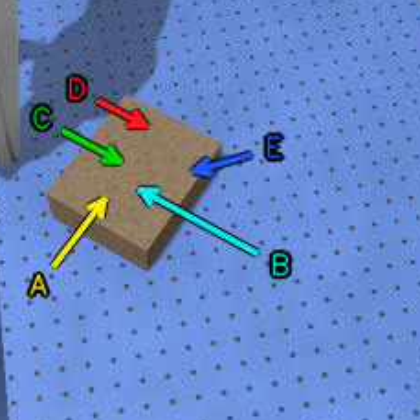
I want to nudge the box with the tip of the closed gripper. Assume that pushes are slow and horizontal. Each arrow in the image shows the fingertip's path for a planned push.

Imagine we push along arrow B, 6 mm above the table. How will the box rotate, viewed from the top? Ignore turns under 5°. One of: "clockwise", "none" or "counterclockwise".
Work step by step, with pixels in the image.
The push goes from (256, 252) to (140, 190).
In the image, it goes mostly left.
The center of mass is at (136, 180). Projected to the push's height, it's at (136, 187).
The push's line passes through the center of mass.
Pushing left, through the center of mass, slides it with almost no turn.
Answer: none
